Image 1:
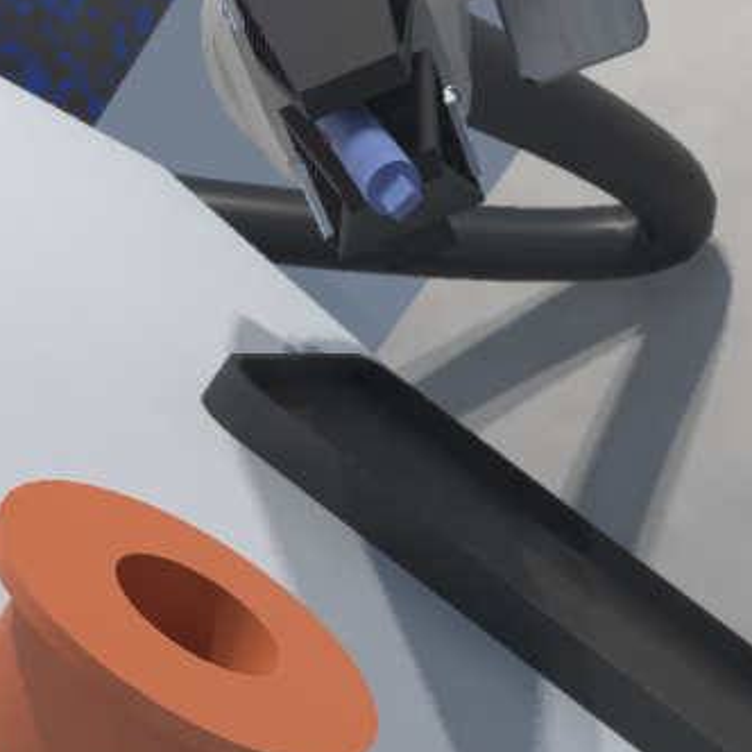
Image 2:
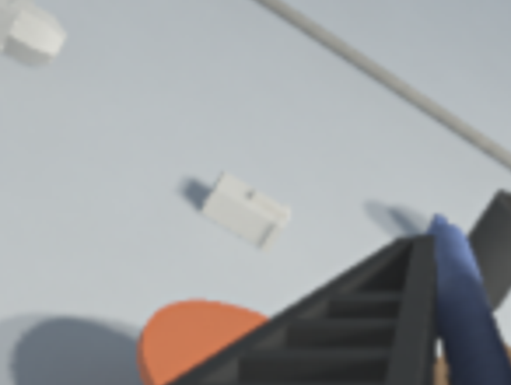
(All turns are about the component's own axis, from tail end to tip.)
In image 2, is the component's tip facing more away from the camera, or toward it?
away

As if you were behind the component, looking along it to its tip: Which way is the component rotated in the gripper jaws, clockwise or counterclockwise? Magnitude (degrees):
clockwise, 22.5°
